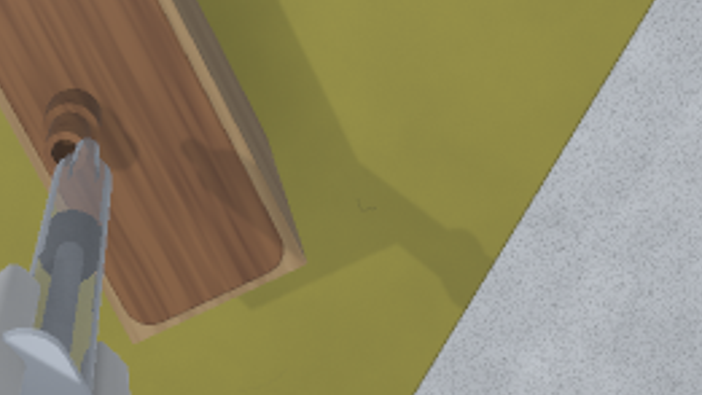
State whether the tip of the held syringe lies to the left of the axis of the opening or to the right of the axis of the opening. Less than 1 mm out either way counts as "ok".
right
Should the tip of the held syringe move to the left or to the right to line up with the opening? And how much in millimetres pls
4 mm left
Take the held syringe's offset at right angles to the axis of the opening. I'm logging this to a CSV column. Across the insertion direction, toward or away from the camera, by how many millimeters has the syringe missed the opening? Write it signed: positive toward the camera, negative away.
11
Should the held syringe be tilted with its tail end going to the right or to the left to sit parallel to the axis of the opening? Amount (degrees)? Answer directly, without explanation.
0°
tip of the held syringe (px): (87, 149)
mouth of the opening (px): (65, 152)
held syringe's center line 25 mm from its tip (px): (79, 197)
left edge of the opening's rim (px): (51, 150)
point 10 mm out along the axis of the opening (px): (61, 168)
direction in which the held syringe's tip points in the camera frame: [0.00, -0.20, 0.98]
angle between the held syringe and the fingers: 0°
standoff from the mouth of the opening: 25 mm
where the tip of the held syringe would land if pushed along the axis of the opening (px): (94, 111)
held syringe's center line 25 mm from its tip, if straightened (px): (79, 197)
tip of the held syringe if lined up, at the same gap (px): (55, 194)
